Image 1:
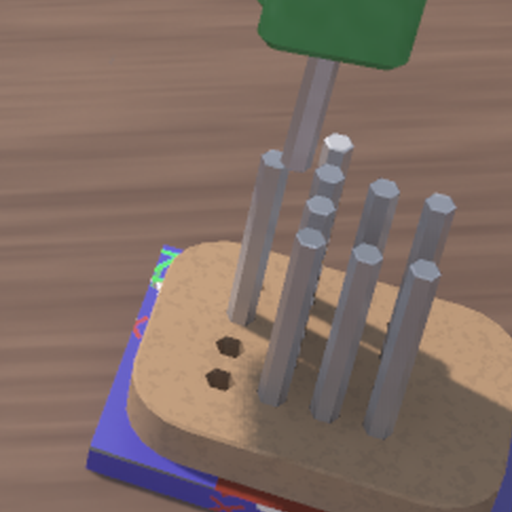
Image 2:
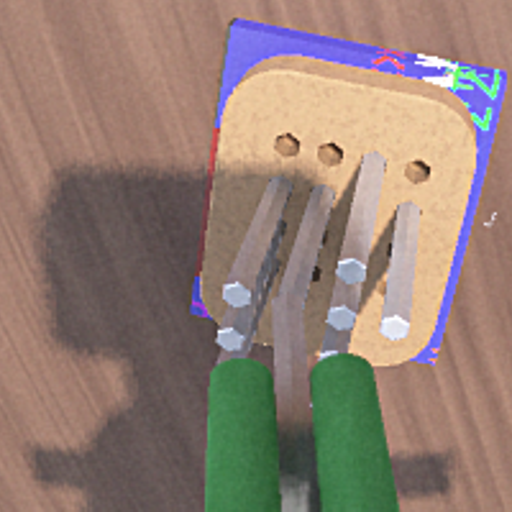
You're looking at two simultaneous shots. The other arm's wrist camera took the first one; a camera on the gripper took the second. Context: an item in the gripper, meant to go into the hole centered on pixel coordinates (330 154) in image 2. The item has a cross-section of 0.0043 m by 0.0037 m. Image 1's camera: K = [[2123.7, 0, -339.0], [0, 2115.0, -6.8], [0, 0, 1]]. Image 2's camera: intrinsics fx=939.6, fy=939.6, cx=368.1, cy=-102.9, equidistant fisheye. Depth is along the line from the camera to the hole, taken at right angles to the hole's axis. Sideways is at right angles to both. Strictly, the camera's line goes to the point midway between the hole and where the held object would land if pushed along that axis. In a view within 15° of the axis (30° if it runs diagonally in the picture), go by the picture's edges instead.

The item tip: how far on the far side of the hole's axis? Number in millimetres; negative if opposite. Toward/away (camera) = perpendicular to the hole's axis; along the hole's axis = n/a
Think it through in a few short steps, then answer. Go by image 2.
Image 2: leading end at [287, 304], hole at [330, 154]
Image 1: leading end at [295, 165], hole at [230, 347]
Let g be the gap along the axis, d the offset away from image 2's camera, and s the offset to the right in image 2
s ≈ 0.5 mm
In image 2 it looks 20.1 mm out along the axis: 0.44 g + 0.9 d = 20.1
In image 1 it looks 27.3 mm out along the axis: 0.69 g - 0.12 d + 0.71 s = 27.3
Solving: g = 39.6 mm, d = 3.0 mm
=> 3.0
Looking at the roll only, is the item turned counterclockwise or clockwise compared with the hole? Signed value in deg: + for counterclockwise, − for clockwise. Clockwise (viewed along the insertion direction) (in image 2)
11
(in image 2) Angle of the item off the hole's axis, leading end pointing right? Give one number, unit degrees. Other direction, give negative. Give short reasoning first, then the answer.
Leading end at [287, 304]
30 mm back along its center line: [299, 475]
If it were straight, that would be at [237, 462]
The difference has a component of 63.3 px right
At about 10.09 px/mm, that's 63.3 / 10.09 = 6.3 mm
Its back end leans asin(6.3 / 30) = 12° that way, so its leading end points left
=> -12
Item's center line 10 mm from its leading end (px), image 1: [311, 106]
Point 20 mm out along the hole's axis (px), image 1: [251, 256]
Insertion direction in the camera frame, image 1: [0.01, 0.78, 0.62]
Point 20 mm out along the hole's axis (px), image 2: [312, 212]
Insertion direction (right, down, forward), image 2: [0.09, -0.16, 0.98]
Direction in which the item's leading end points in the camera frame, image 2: [-0.11, -0.21, 0.97]
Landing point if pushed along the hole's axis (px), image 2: [328, 171]
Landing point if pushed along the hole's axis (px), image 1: [250, 352]
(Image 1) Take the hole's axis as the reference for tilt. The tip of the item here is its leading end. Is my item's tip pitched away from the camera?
No.
